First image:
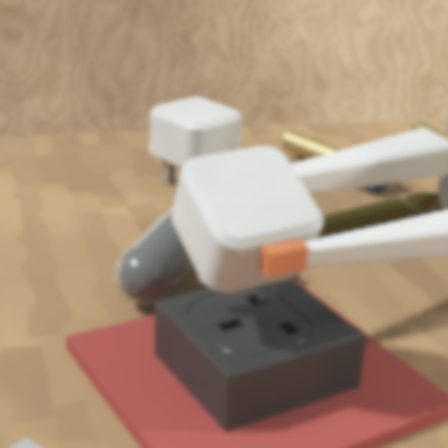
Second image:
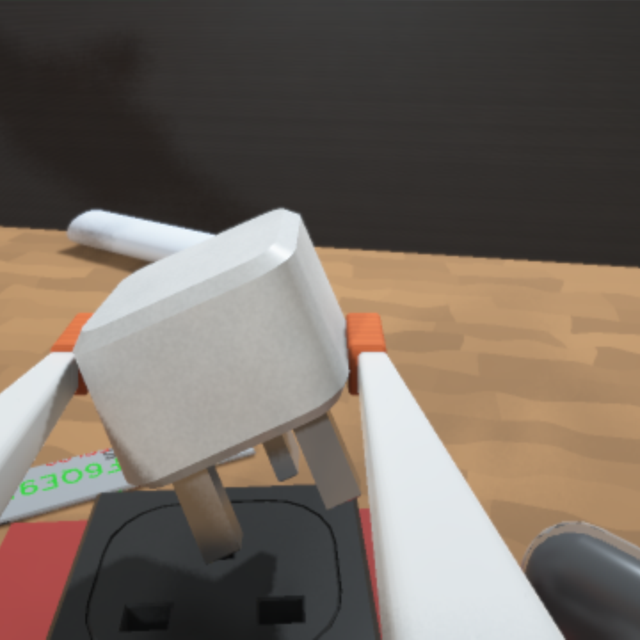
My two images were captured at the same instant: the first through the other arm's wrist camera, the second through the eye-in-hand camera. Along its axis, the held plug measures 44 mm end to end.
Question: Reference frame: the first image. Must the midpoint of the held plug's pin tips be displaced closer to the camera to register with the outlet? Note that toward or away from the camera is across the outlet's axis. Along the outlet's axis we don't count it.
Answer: Yes

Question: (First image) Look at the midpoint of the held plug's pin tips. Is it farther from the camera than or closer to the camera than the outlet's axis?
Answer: Farther

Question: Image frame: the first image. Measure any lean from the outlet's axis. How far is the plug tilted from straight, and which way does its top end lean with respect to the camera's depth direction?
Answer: 22 degrees, top end toward the camera

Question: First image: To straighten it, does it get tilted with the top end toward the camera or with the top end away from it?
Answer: Top away

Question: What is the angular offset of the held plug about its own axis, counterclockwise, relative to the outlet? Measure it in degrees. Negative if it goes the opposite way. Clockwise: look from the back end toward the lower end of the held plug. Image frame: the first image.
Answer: -4

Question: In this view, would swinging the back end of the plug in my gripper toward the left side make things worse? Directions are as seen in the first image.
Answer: No

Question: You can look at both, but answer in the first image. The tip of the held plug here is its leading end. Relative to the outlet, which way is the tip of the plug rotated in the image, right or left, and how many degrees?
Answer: Left, 9 degrees
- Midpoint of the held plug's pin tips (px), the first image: (229, 274)
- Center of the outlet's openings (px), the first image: (249, 319)
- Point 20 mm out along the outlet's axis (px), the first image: (252, 270)
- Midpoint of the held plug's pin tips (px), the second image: (288, 491)
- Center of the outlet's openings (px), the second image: (218, 570)
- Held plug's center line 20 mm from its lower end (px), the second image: (244, 387)
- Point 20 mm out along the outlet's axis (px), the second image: (218, 458)
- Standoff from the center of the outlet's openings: 12.6 mm
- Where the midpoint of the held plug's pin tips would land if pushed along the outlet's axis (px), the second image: (288, 560)
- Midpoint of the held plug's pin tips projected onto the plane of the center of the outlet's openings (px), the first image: (227, 304)

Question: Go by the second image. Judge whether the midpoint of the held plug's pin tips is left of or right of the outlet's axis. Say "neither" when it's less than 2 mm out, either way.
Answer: Right

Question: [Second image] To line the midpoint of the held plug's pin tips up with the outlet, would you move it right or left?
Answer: Left
